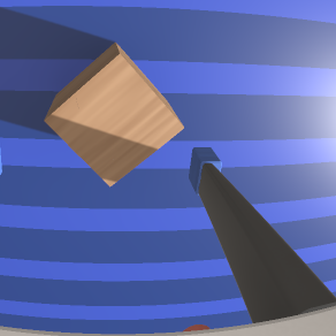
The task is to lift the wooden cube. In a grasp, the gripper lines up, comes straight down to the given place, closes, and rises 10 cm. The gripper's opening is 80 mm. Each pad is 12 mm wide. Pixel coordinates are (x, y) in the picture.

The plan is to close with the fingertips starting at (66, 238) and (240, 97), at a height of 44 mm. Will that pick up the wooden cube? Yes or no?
No
